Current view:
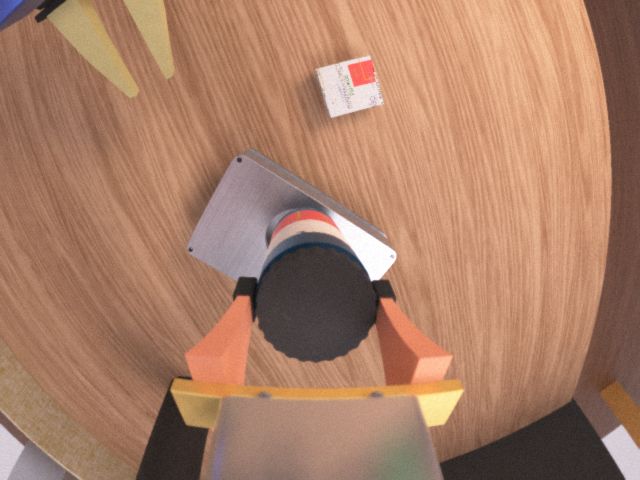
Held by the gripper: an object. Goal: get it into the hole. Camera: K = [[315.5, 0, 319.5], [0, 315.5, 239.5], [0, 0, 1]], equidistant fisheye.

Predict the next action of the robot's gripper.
Tilt the object's tail end 10 degrees away from the camera, pivoting on its leading end. Move the object 8 mm left and 7 mm away from the camera. Then slide it straight in.
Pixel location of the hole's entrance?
(297, 239)
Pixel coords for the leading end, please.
(306, 240)
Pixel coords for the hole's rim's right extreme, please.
(329, 240)
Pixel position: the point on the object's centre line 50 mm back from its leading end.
(308, 257)
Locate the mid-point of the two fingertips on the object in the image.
(314, 292)
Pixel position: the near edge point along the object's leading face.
(307, 209)
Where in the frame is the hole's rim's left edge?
(265, 238)
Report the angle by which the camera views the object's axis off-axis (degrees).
14 degrees
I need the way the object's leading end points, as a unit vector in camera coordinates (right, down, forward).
[-0.08, -0.23, 0.97]
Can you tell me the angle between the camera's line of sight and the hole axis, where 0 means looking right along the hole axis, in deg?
24 degrees
